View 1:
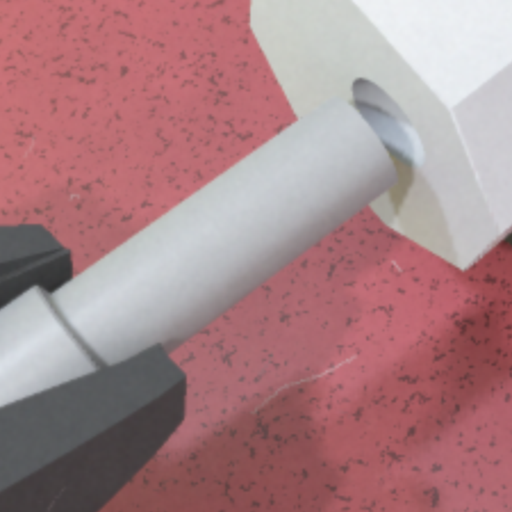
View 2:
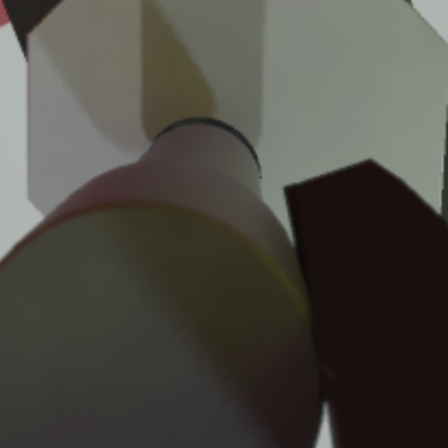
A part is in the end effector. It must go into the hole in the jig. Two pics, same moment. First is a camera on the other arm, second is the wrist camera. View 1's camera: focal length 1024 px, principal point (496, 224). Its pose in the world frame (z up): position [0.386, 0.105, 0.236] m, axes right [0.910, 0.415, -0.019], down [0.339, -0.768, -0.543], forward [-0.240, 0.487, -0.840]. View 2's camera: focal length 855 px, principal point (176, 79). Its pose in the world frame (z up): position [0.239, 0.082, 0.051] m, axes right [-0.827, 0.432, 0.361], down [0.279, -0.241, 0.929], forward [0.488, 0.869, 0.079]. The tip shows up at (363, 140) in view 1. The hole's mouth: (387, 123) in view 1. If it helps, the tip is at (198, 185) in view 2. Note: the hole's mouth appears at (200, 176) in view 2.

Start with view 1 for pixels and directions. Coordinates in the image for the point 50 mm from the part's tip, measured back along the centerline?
(143, 301)
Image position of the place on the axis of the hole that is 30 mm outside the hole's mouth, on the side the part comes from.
(265, 216)
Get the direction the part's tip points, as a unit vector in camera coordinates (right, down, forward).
[0.75, -0.59, 0.29]
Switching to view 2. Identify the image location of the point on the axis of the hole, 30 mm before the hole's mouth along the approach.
(181, 228)
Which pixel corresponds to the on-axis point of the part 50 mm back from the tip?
(174, 263)
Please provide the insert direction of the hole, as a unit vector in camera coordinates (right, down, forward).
[0.11, -0.13, 0.99]
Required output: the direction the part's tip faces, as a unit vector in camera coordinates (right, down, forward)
[0.08, -0.05, 1.00]
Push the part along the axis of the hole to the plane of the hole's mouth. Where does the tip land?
(201, 176)
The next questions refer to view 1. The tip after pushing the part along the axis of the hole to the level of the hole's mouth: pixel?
(387, 123)
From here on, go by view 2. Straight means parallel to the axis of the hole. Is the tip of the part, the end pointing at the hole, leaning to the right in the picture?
No
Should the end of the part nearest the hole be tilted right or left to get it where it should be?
right
